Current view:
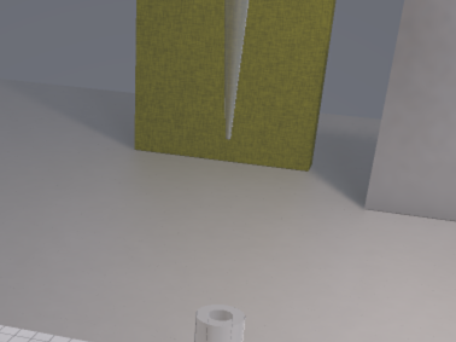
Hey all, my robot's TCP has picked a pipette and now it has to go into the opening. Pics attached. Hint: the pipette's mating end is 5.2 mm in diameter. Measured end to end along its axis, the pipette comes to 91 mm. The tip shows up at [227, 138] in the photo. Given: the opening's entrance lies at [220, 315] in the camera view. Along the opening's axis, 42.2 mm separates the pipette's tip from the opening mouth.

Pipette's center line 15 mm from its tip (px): [232, 60]
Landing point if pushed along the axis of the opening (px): [213, 318]
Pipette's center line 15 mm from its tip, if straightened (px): [234, 61]
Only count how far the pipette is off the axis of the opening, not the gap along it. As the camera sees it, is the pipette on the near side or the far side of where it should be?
the near side
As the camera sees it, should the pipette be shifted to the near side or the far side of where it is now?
the far side
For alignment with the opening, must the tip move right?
Yes
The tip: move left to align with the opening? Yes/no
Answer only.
No
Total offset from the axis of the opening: 2.6 mm
